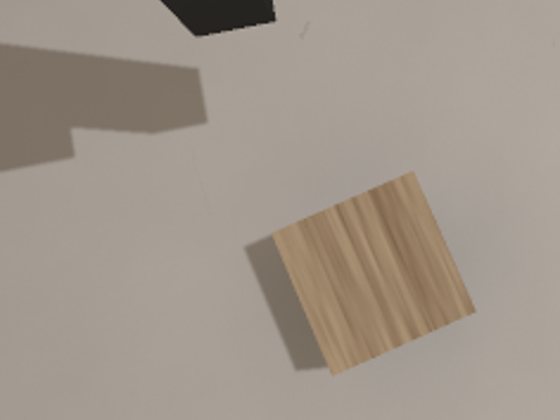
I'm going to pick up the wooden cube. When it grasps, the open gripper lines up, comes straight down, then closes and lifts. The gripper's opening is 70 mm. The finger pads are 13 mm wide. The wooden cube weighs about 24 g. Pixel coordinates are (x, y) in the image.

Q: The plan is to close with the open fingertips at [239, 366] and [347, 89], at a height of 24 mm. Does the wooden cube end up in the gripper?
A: No
